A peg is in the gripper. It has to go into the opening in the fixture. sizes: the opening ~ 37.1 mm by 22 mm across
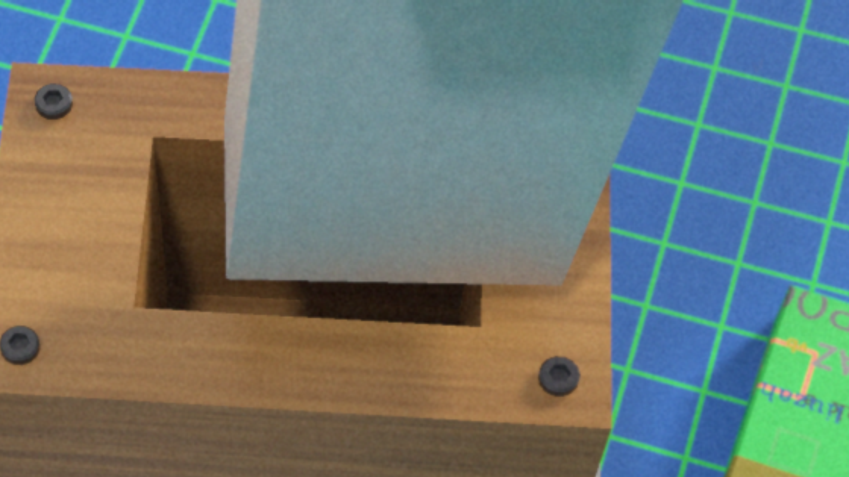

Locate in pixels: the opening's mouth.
(312, 229)
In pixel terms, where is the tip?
(388, 206)
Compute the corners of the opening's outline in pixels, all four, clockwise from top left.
(152, 136), (485, 153), (480, 327), (133, 307)
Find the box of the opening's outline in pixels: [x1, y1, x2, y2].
[133, 136, 485, 327]
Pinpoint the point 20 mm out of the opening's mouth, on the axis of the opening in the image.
(315, 123)
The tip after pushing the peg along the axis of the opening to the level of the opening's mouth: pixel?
(385, 246)
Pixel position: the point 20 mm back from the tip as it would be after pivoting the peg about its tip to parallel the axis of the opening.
(399, 94)
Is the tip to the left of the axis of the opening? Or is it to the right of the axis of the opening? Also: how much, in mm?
8.0 mm right
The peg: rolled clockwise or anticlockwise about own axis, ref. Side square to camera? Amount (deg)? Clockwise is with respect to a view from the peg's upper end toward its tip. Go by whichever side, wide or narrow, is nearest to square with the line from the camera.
14.7 deg anticlockwise
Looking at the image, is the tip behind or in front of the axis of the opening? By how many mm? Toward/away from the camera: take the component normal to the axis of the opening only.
1.7 mm in front
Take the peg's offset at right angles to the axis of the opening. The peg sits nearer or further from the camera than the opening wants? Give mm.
Nearer, 1.7 mm.
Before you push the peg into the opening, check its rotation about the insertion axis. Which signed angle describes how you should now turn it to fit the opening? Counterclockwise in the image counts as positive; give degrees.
-5.1°
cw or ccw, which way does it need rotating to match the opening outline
cw
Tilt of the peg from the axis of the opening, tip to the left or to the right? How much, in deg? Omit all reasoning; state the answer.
4.8 deg left
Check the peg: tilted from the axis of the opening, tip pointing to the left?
yes
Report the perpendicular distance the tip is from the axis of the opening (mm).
8.2
